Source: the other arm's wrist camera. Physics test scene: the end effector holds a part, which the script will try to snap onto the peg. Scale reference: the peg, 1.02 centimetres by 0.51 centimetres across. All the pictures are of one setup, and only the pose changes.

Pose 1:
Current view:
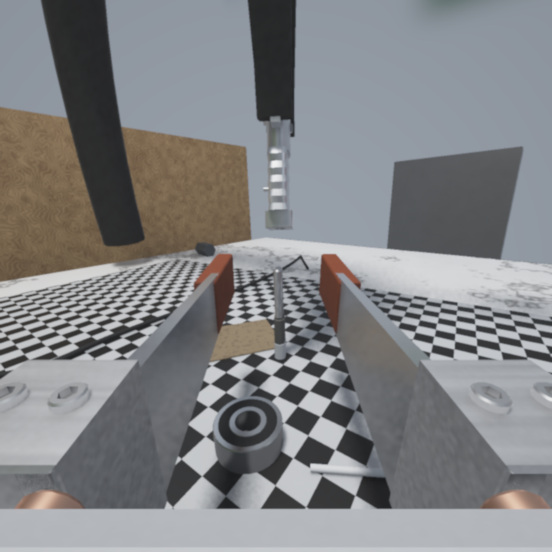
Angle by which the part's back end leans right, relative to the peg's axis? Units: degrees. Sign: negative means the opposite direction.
0.7
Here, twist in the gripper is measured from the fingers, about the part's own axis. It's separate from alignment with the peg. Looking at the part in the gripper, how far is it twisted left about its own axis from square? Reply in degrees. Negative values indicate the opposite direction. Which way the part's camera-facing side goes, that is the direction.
0.0
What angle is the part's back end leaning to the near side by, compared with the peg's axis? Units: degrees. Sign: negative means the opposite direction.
-9.8

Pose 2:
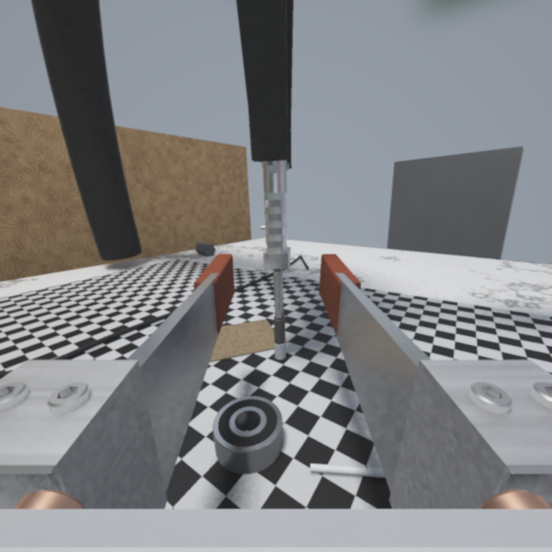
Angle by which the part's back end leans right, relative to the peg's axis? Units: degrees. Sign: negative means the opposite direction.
0.0
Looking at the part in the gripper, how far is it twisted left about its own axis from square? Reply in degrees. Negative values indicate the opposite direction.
0.0
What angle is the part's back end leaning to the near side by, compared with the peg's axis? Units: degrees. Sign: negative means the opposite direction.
0.0

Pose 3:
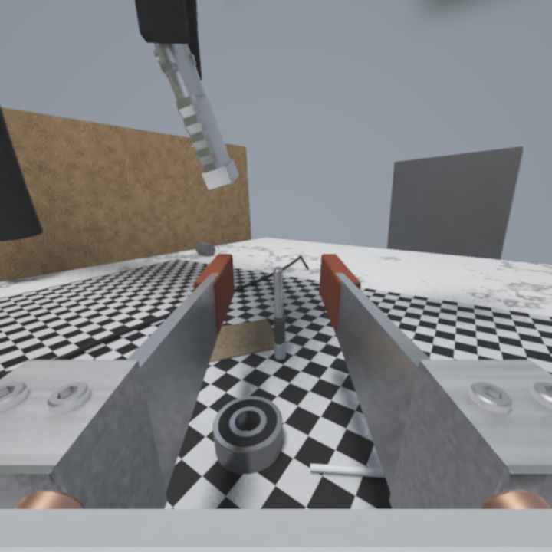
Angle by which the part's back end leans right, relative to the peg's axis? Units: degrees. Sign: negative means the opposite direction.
-16.1
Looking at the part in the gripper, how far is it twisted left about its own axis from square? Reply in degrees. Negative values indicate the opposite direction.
14.1
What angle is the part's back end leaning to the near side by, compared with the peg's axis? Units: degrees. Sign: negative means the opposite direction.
13.8

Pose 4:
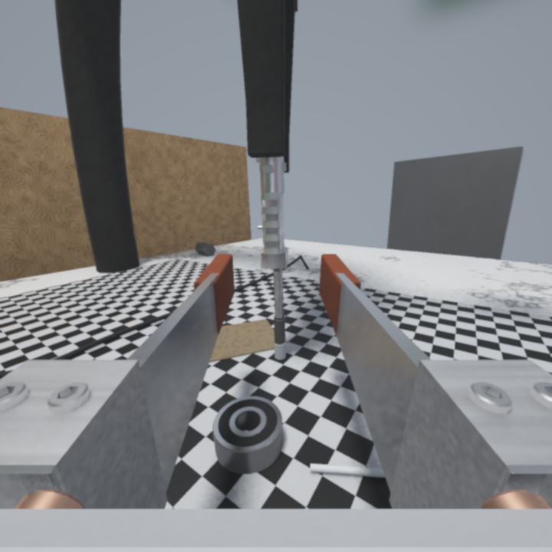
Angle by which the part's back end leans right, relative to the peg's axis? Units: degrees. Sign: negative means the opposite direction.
0.0
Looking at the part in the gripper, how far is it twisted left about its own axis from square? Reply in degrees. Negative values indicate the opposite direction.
0.1
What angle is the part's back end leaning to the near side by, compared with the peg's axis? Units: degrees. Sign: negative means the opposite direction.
-0.2

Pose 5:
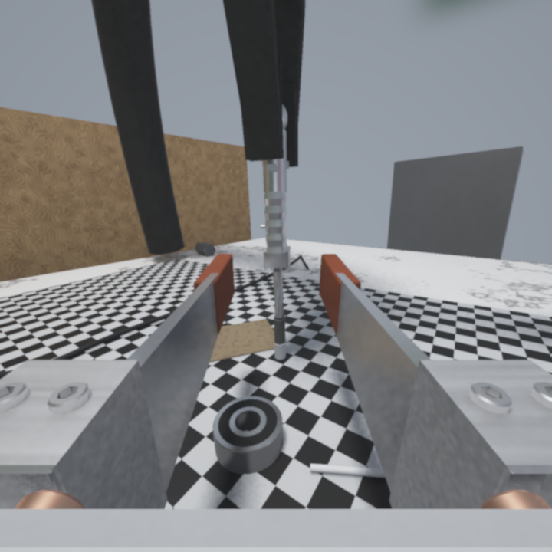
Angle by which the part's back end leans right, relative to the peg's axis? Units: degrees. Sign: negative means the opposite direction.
0.0
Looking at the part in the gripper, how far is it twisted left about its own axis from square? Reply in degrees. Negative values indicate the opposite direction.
-10.9
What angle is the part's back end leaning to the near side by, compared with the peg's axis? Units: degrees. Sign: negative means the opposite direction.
0.4

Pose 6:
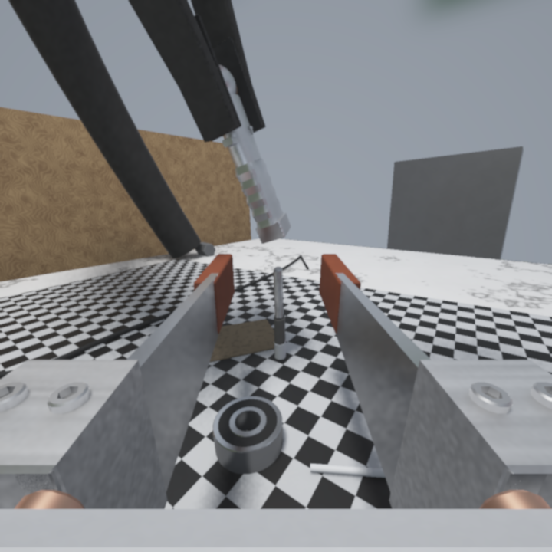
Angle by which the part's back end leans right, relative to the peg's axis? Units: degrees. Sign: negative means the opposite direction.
-19.0
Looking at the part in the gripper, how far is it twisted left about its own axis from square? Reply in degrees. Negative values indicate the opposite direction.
-3.9
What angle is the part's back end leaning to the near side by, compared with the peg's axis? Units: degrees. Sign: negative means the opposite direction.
6.8

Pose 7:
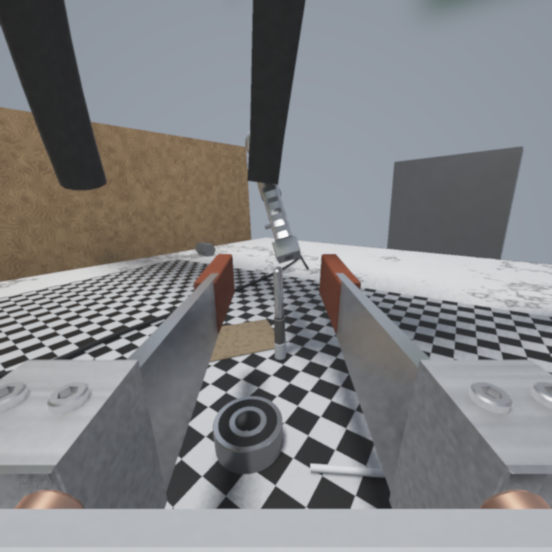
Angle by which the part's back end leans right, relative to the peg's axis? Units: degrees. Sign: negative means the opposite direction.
-14.2
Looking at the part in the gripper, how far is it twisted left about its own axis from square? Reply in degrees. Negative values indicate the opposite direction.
-6.8
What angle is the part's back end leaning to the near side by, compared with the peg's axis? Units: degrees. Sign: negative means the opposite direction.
-25.1

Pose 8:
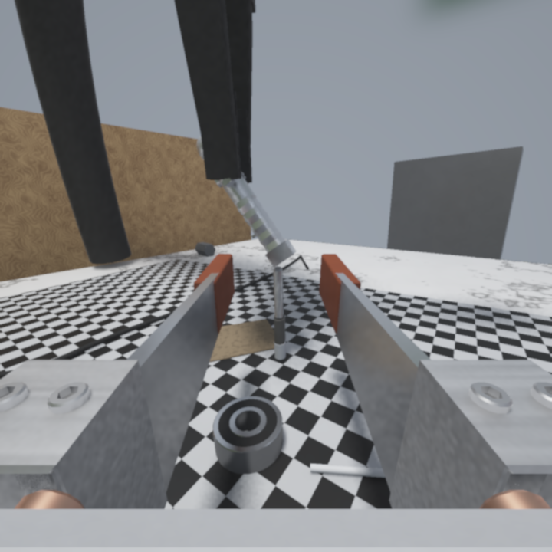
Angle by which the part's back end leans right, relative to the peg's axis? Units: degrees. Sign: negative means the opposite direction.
-32.8
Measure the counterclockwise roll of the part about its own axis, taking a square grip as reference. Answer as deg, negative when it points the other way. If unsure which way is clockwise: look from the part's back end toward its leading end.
1.8
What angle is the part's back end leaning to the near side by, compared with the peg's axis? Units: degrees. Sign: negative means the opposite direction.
-10.2
